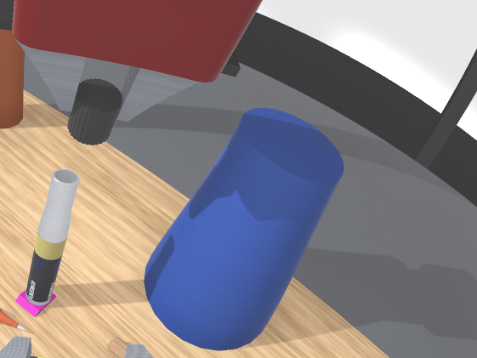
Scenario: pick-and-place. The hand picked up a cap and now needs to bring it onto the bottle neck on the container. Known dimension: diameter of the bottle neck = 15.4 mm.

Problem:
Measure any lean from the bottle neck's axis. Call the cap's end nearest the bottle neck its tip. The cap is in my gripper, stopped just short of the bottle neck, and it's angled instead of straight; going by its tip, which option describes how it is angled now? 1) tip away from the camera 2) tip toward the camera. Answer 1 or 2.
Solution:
1
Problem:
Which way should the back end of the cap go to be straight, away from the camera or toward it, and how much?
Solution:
Away from the camera, 23 degrees.
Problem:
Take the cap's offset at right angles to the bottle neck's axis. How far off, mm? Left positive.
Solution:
-5.7 mm
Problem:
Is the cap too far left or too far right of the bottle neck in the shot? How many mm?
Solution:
Right, 5.7 mm
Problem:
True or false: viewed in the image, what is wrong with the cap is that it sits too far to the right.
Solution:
True
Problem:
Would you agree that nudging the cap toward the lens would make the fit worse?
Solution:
No
